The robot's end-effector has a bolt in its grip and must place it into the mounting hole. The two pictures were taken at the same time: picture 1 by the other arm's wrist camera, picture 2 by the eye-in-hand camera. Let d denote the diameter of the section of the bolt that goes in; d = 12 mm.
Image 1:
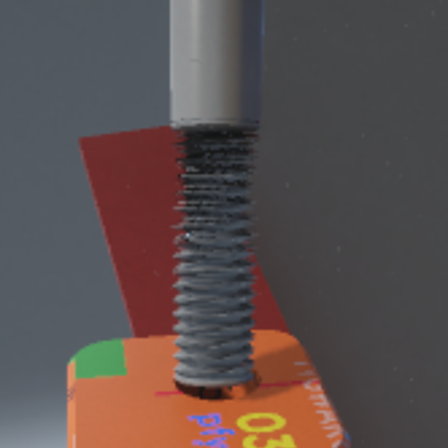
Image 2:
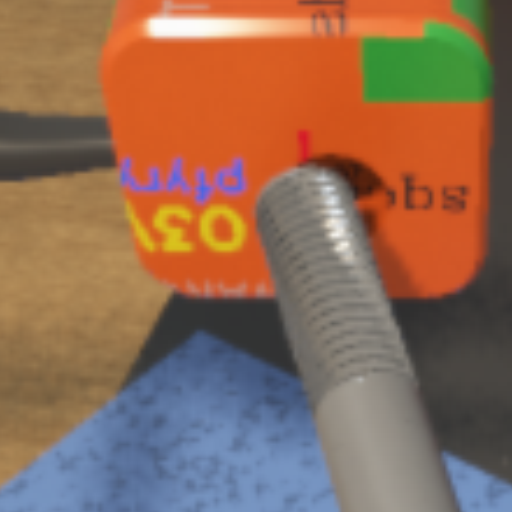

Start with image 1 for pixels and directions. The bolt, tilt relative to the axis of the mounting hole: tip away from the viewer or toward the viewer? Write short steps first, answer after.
If it were straight, the bolt would be seen about 63° from end-on
It's seen about 79° from end-on
Its back end leans 79 - 63 = 16° away from the viewer, so its tip points toward the viewer
Final answer: toward
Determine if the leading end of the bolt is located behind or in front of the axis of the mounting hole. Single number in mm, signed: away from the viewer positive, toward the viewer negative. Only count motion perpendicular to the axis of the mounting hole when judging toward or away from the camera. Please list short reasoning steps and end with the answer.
Image 1: tip at (214, 379), mounting hole at (217, 379)
Image 2: tip at (302, 204), mounting hole at (334, 201)
Let g be the gap along the axis, d the offset away from image 1's camera, and s the offset to the right in image 1
s ≈ -0.5 mm
In image 1 it looks 0.1 mm out along the axis: 0.89 g + 0.45 d = 0.1
In image 2 it looks -3.7 mm across the axis (right is positive): 1.0 d - 0.02 s = -3.7
Solving: g = 2.0 mm, d = -3.7 mm
Final answer: -3.7
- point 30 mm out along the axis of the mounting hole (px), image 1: (214, 163)
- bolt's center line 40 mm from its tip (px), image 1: (216, 58)
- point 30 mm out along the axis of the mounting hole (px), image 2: (321, 383)
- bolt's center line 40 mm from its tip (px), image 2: (386, 466)
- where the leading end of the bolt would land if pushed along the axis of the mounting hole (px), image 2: (303, 194)
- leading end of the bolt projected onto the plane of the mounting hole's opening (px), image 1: (214, 391)
